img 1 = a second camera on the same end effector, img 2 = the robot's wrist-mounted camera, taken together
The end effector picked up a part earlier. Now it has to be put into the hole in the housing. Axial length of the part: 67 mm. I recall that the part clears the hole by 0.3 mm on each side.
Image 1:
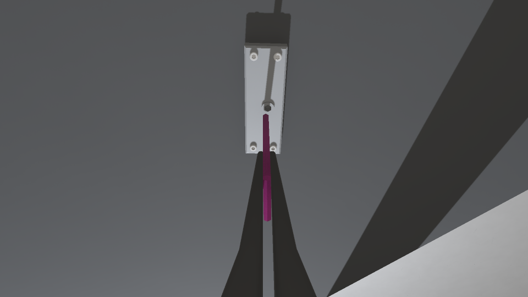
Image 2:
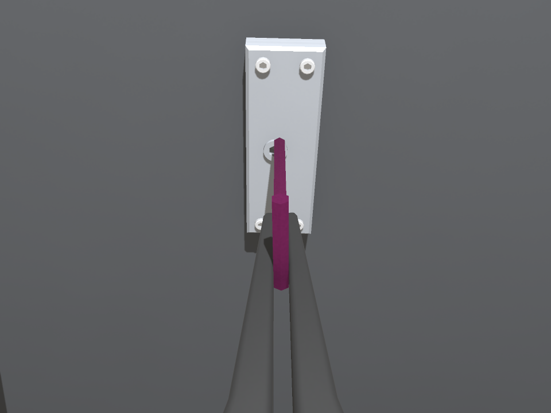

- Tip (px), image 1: (265, 116)
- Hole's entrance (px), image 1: (267, 108)
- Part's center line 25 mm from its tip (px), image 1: (266, 136)
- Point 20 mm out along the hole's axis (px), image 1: (268, 122)
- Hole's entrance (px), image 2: (275, 151)
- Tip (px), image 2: (279, 142)
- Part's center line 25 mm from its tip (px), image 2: (279, 183)
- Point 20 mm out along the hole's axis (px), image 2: (275, 183)
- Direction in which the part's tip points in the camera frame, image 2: [0.00, -0.59, 0.81]
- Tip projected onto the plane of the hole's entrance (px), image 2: (279, 139)
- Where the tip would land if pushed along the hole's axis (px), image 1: (265, 114)
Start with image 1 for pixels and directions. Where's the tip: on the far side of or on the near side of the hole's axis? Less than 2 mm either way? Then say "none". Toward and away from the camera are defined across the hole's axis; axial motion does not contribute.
Far side
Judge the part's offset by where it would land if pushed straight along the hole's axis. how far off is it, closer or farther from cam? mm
farther, 4.5 mm
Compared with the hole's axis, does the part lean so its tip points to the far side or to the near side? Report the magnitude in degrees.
0°
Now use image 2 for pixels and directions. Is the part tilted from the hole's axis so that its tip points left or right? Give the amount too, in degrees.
0°
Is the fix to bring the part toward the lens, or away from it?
Away from the lens, 4.6 mm.
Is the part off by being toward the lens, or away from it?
Toward the lens, 4.6 mm.
